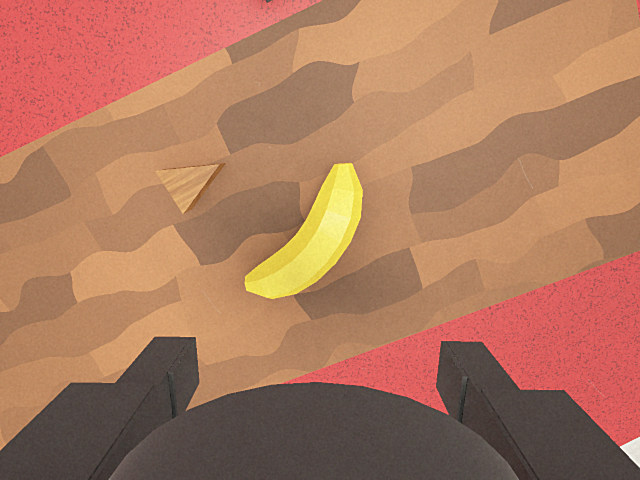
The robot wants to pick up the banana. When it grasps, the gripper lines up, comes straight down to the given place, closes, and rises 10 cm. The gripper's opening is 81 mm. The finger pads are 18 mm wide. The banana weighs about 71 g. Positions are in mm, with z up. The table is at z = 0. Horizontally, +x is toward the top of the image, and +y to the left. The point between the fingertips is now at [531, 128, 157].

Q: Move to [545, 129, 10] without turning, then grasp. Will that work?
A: Yes
